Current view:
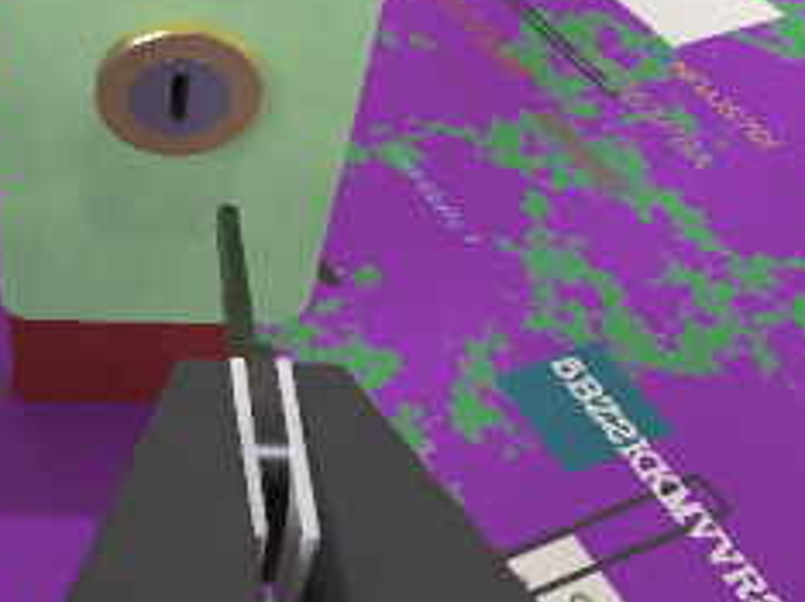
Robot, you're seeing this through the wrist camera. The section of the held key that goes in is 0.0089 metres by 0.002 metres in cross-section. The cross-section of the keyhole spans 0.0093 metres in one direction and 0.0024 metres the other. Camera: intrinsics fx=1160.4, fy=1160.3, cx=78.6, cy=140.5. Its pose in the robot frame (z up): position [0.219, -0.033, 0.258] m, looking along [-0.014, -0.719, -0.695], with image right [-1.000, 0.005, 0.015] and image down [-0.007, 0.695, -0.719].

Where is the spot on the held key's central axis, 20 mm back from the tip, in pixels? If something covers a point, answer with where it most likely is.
(238, 327)

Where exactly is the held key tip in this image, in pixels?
(224, 218)

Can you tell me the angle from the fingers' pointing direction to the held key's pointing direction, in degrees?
0

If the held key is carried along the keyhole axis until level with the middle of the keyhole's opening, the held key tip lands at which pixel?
(211, 97)

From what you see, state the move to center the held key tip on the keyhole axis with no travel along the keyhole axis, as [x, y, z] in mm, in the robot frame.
[4.6, -0.1, -0.3]

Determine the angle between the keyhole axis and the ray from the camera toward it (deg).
42

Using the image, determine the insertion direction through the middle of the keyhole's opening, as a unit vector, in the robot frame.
[-0.02, -1.00, 0.00]

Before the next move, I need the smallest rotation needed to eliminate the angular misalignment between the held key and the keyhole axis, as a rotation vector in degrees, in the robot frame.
[-9, 0, 1]

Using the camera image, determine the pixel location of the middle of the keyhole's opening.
(179, 98)

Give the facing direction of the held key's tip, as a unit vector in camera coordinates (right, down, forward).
[0.02, -0.57, 0.82]

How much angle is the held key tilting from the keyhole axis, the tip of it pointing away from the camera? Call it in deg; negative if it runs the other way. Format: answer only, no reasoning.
9

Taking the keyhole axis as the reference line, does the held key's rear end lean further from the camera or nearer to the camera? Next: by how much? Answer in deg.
9° nearer

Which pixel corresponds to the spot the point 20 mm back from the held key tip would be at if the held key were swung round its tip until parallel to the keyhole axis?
(237, 346)
